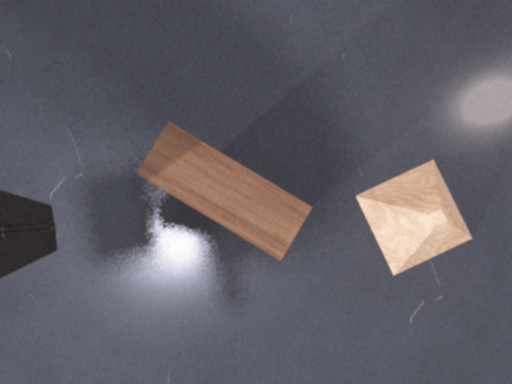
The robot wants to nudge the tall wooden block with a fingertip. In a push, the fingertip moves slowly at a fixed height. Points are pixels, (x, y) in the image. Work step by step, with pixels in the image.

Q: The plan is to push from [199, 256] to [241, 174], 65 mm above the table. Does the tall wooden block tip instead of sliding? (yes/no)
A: Center of mass: [233, 196]
The push is 65 mm up, and the edge of the base is 12 mm past the center of mass.
Tipping takes table friction over about 0.2, and most tables have more.
Answer: yes
